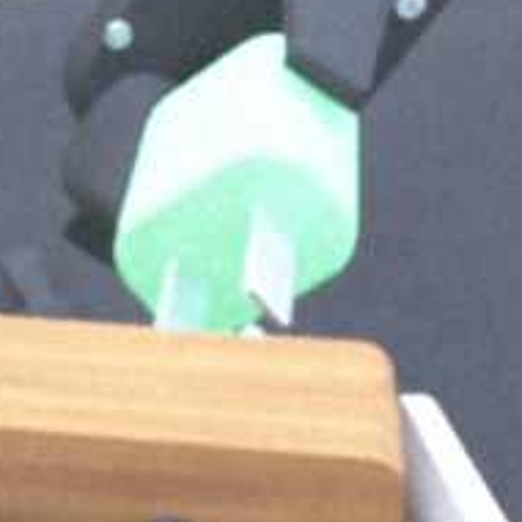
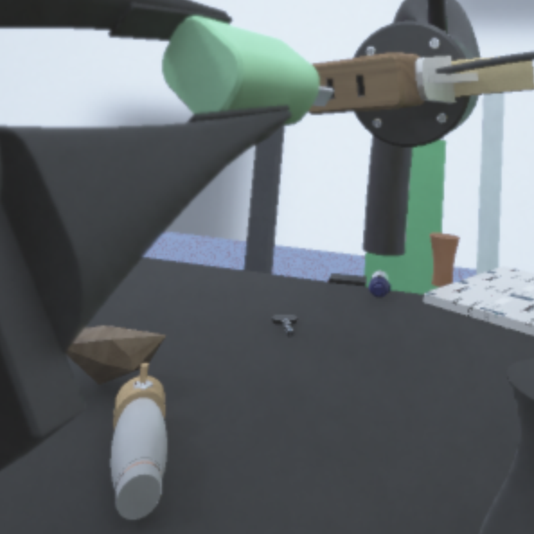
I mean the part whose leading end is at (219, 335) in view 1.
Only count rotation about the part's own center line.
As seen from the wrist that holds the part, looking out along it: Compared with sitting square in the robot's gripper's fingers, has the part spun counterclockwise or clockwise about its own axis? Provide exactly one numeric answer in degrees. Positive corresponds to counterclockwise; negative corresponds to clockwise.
+18

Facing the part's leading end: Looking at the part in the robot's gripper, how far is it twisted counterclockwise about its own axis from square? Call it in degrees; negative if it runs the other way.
-18

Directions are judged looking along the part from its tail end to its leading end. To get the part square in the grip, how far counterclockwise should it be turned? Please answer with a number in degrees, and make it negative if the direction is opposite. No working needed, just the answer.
-18

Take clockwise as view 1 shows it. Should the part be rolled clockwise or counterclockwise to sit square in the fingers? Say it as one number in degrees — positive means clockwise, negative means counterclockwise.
-18
